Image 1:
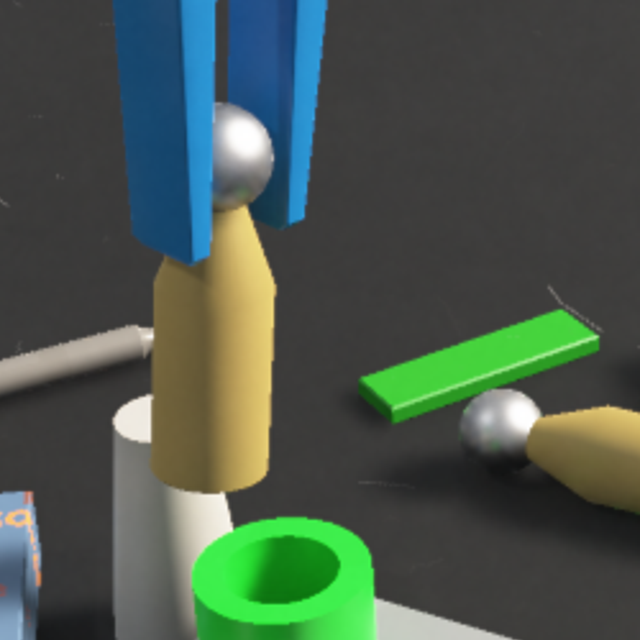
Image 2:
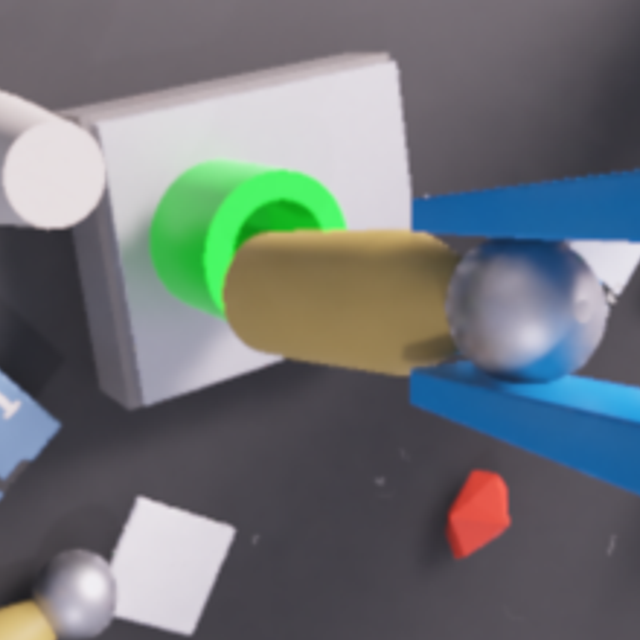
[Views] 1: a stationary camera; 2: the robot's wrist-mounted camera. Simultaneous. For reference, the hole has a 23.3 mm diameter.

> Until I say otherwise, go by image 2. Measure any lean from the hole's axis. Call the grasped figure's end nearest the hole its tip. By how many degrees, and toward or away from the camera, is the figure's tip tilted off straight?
3 degrees, away from the camera.
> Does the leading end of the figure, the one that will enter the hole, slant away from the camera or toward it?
away
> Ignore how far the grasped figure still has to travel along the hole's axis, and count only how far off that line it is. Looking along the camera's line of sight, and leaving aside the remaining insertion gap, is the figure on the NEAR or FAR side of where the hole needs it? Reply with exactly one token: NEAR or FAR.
NEAR
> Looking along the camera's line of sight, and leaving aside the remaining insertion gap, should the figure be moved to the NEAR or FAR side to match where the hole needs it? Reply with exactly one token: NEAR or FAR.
FAR
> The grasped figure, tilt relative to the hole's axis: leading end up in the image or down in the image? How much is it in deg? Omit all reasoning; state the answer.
Down, 9°
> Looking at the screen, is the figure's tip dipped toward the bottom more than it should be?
Yes
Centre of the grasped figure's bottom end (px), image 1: (209, 468)
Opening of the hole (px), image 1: (281, 569)
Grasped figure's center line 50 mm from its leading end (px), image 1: (216, 230)
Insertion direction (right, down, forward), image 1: [0.04, 0.88, 0.47]
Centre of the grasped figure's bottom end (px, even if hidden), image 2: (273, 293)
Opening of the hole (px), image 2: (279, 253)
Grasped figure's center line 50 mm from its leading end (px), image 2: (450, 303)
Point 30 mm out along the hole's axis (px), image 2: (365, 278)
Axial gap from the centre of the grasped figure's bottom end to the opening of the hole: 20.3 mm
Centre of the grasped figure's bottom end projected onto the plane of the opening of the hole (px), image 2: (221, 274)
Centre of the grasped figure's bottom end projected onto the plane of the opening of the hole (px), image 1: (217, 553)
